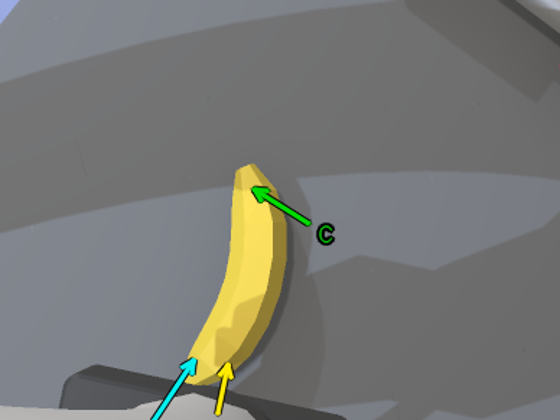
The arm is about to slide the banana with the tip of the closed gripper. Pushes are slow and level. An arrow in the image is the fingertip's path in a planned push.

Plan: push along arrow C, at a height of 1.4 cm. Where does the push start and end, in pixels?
From (308, 223) to (254, 189)

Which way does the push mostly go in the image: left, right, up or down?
left

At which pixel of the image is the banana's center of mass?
(244, 282)

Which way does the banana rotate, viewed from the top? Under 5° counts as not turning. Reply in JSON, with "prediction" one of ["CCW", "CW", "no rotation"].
{"prediction": "CCW"}
